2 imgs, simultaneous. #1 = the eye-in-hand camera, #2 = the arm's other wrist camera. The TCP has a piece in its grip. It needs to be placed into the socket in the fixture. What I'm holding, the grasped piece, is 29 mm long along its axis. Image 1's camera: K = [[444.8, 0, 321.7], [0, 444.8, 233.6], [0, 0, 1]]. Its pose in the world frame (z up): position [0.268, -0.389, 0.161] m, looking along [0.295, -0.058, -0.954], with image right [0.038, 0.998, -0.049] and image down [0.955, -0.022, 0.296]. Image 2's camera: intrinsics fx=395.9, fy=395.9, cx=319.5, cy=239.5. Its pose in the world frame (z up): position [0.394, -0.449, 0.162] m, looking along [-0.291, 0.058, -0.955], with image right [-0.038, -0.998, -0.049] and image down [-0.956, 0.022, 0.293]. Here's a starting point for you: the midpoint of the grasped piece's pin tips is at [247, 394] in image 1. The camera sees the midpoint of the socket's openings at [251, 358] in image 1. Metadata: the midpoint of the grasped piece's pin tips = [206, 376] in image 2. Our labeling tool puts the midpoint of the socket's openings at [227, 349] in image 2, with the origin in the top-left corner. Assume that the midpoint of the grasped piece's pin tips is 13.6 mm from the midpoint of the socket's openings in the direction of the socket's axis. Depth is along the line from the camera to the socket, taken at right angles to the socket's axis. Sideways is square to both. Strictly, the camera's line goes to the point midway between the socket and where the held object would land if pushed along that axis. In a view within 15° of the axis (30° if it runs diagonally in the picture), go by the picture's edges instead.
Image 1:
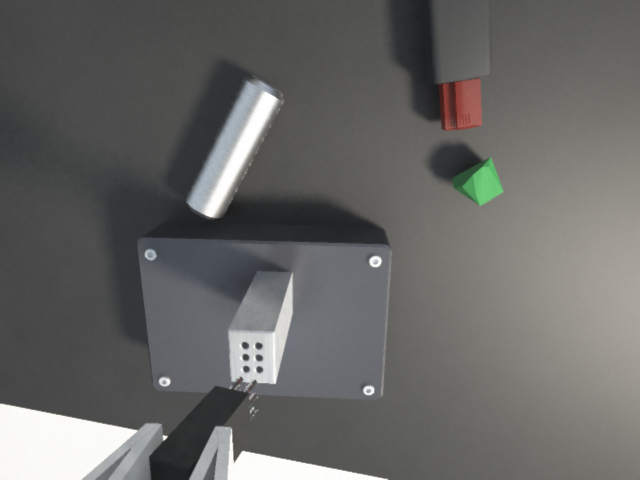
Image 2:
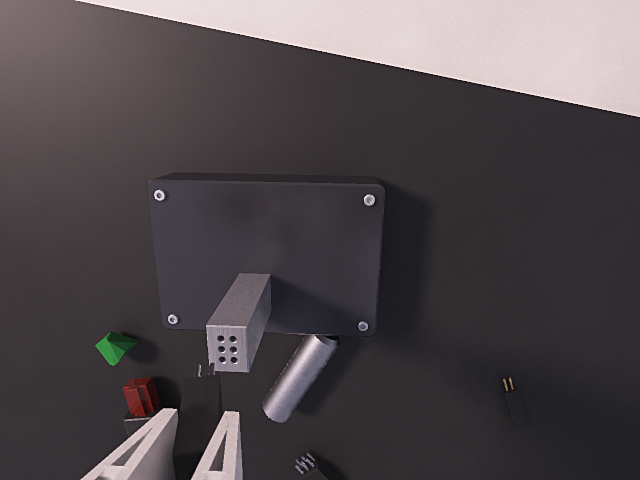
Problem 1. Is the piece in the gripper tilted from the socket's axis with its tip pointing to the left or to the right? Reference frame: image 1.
right
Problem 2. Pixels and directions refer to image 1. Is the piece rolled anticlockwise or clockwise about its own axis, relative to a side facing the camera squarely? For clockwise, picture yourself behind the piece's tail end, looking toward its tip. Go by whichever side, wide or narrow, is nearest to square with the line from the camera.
anticlockwise
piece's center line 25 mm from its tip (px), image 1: [183, 474]
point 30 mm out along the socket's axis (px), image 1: [221, 444]
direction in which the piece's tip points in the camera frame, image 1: [0.30, -0.24, 0.92]
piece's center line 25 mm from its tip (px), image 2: [198, 457]
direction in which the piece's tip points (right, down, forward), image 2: [-0.21, -0.33, 0.92]
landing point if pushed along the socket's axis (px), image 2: [221, 347]
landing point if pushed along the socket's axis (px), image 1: [258, 360]
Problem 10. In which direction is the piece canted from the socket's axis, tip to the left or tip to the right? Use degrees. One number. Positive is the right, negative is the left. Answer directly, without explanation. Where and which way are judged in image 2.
-14.2
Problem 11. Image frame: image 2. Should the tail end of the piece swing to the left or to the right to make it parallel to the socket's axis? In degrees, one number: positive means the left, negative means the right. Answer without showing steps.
14.2
